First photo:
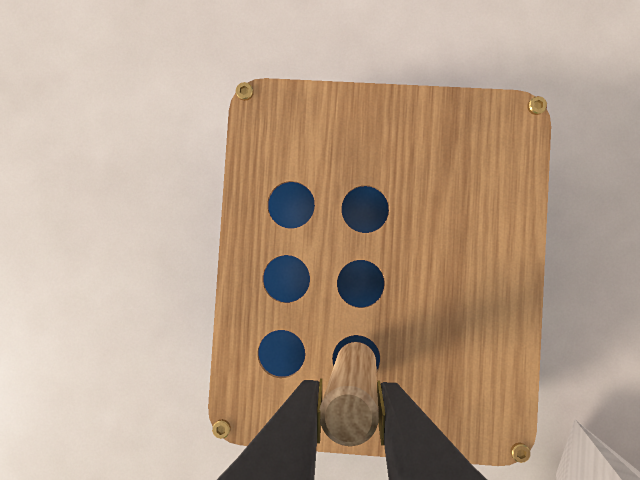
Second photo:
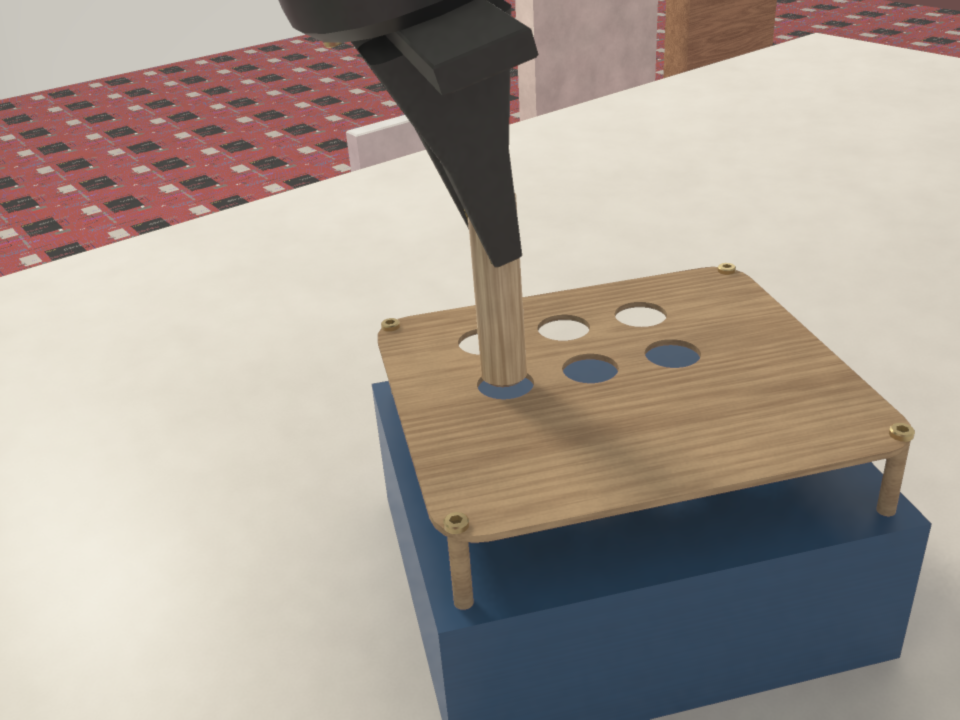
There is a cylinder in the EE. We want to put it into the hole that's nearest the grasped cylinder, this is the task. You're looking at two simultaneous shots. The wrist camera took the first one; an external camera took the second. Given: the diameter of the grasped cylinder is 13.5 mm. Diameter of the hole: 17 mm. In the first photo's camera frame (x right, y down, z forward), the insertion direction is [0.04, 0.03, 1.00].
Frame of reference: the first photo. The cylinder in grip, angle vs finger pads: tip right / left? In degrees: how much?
4.0 degrees right
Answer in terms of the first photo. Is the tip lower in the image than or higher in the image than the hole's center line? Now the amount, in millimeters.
0 mm
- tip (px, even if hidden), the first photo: (356, 361)
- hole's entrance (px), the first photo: (356, 359)
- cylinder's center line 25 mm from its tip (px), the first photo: (353, 380)
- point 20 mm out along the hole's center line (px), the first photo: (358, 374)
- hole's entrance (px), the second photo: (505, 383)
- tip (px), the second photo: (504, 378)
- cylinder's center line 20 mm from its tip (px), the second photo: (500, 317)
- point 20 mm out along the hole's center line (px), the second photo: (502, 324)
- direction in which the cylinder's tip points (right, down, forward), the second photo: [0.08, 0.89, 0.46]
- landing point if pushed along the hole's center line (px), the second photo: (504, 383)
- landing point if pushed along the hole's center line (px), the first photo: (356, 359)
